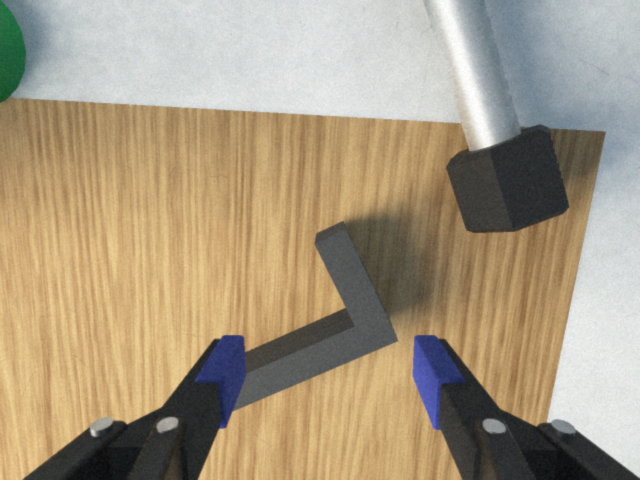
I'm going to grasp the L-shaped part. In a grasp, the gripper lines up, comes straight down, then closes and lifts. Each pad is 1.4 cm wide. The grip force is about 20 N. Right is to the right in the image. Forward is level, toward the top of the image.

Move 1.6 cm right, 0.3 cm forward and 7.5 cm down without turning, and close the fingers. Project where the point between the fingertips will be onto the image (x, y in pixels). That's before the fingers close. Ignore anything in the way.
(357, 282)

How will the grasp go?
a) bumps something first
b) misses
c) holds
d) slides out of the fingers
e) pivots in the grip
c

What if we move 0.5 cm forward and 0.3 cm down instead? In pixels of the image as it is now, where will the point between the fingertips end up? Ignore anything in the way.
(328, 339)

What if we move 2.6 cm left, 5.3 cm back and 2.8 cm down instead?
(271, 429)
